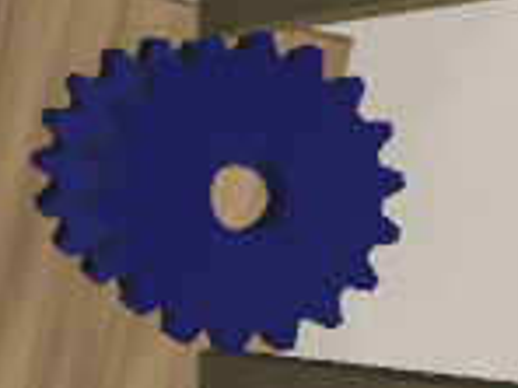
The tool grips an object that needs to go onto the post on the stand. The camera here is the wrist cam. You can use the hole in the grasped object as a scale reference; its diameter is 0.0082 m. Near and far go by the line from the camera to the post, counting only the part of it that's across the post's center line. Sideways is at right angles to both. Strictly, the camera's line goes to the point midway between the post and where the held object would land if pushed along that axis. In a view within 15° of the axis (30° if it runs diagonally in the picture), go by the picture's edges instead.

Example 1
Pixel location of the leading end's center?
(232, 192)
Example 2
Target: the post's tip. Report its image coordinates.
(233, 201)
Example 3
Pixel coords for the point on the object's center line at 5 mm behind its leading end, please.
(244, 194)
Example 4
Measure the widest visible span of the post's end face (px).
71 px
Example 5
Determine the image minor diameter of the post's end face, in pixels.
66 px
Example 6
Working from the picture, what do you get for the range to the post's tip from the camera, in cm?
15.5 cm
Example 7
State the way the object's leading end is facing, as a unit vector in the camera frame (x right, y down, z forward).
[-0.15, -0.06, 0.99]
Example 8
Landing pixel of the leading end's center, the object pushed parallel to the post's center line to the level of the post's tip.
(224, 188)
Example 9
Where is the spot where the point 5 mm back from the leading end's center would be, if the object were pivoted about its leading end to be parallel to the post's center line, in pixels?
(248, 199)
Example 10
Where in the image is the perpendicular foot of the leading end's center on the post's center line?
(241, 205)
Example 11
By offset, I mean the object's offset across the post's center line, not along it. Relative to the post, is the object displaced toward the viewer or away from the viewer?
Toward the viewer
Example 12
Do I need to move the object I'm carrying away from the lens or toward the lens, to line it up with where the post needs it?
I need to move it away from the lens.
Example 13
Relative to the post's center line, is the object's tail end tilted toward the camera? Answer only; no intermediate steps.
Yes
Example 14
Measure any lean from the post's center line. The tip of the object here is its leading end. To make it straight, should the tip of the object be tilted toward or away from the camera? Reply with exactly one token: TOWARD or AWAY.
TOWARD
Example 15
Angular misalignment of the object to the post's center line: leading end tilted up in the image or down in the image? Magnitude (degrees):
Down, 4°
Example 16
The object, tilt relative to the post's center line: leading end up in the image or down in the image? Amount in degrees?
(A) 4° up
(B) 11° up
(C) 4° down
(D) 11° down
C
